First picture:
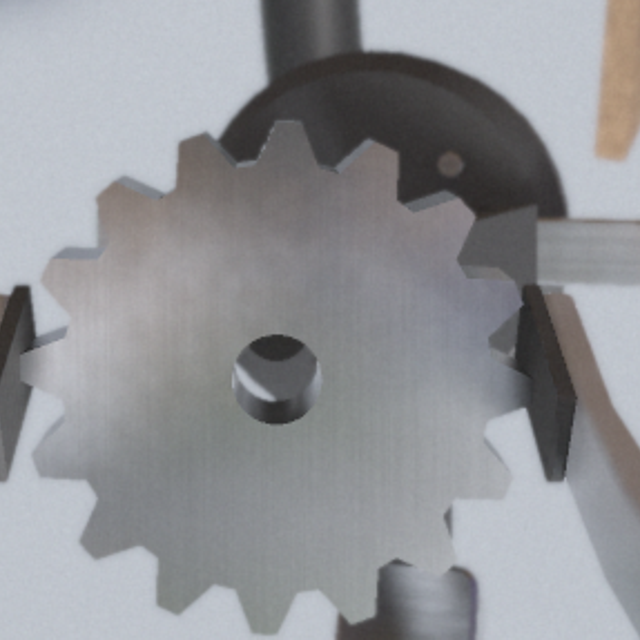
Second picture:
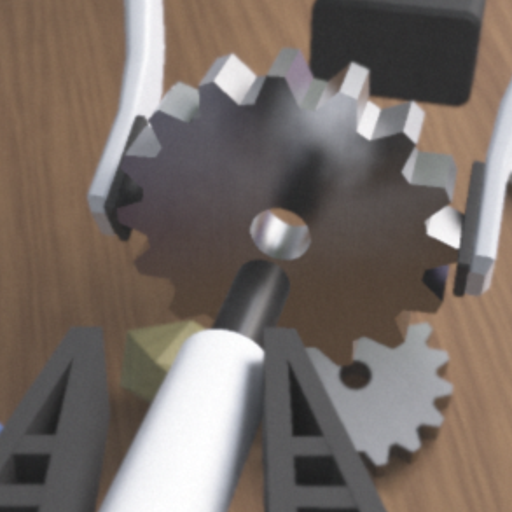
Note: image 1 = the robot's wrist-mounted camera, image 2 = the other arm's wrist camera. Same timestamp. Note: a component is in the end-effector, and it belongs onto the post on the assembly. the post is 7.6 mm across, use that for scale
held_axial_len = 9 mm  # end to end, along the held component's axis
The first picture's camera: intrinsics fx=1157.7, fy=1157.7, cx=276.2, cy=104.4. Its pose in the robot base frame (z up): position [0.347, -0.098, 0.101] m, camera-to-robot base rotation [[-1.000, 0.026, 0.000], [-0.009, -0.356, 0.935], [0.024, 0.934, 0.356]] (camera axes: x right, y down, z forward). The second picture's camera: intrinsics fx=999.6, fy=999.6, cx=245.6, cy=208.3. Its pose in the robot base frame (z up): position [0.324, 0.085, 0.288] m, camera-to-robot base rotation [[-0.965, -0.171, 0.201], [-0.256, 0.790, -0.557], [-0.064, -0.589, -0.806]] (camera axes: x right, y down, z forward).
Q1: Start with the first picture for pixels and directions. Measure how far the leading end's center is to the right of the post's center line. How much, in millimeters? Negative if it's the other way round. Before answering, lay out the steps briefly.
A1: Leading end at (276, 358), post at (276, 327)
Gap along the axis ≈ 9.9 mm
Pushed straight on, it lands at (276, 341)
Its miss has a component of 0.0 px left
Scale that way ≈ 8.77 px/mm
Offset = 0.0 / 8.77 = 0.0 mm
=> 0.0
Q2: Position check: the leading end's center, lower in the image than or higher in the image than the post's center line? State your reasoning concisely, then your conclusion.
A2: Leading end at (276, 358), post at (276, 327)
Gap along the axis ≈ 9.9 mm
Pushed straight on, it lands at (276, 341)
Its miss has a component of 13.4 px toward the bottom of the picture
Scale that way ≈ 8.8 px/mm
Offset = 13.4 / 8.8 = 1.5 mm
=> lower
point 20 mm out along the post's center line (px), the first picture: (276, 364)
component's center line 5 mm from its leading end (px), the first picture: (276, 370)
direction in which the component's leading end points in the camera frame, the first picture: [0.00, -0.01, 1.00]
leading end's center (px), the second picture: (280, 234)
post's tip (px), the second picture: (263, 282)
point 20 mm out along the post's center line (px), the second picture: (295, 207)
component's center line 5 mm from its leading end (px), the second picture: (288, 215)
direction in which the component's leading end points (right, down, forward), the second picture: [-0.26, 0.54, -0.80]
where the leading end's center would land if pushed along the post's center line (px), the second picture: (263, 273)
